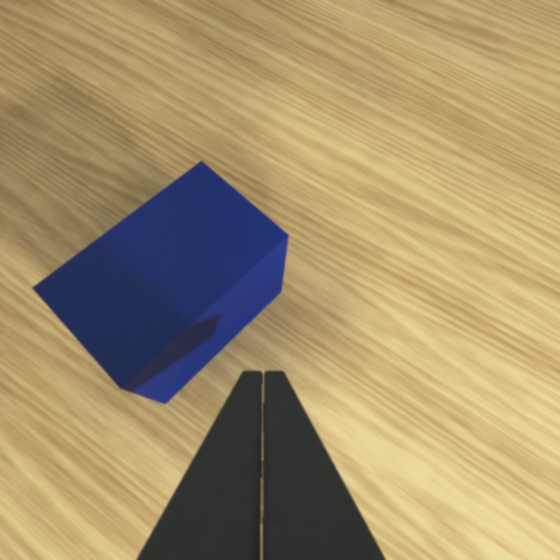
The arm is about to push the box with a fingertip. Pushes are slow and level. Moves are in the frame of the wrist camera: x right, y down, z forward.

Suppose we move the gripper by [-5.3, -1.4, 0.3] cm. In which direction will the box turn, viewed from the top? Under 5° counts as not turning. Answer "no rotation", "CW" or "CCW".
CW
